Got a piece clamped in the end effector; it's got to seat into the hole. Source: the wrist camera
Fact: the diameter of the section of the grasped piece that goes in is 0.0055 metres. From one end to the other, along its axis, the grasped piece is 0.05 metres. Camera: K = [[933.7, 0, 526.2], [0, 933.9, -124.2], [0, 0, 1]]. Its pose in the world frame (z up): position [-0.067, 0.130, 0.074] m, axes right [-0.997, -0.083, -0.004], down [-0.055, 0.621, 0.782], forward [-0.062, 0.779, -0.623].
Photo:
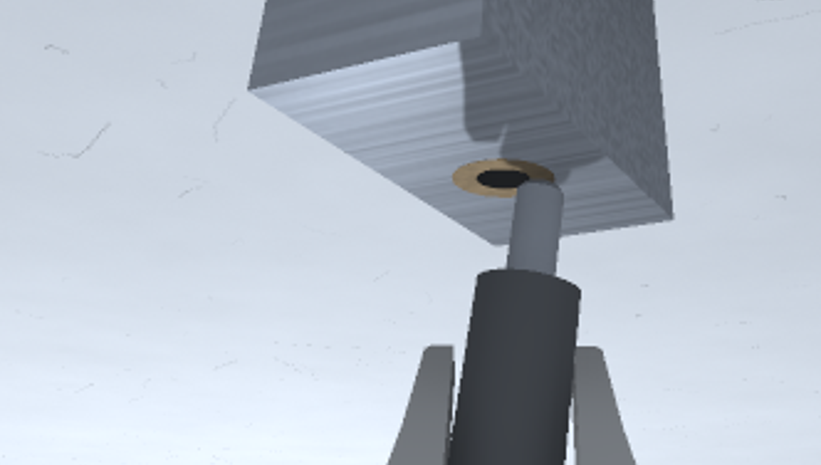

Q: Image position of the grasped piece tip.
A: [541, 185]
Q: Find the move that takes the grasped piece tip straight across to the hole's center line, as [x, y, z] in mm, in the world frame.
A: [4.4, -0.6, 0.0]
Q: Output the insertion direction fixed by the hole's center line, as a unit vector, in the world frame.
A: [0.00, 0.00, -1.00]
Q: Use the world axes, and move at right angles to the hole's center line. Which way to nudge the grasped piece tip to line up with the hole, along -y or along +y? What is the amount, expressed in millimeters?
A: 0.6 mm -y
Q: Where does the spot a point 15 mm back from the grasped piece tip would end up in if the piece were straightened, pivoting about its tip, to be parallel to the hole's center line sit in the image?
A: [542, 326]
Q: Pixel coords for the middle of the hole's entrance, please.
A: [503, 178]
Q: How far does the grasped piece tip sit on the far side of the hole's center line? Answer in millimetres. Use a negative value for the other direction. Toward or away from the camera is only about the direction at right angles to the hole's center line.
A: 0.9
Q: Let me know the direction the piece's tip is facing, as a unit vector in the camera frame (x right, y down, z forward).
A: [0.13, -0.78, 0.61]
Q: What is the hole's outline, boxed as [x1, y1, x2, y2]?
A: [476, 168, 530, 188]
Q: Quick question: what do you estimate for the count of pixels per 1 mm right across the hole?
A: 8.7
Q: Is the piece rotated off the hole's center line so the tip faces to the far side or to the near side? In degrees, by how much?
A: 1° to the near side
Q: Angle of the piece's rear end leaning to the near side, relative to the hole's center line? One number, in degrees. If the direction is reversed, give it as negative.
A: -1
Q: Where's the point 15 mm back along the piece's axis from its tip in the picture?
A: [523, 325]
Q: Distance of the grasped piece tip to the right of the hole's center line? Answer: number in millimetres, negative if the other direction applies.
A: 4.4
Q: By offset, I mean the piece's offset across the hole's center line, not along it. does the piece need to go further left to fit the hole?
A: yes
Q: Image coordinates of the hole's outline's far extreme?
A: [503, 188]
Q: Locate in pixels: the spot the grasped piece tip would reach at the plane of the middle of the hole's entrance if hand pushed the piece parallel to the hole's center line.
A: [541, 181]
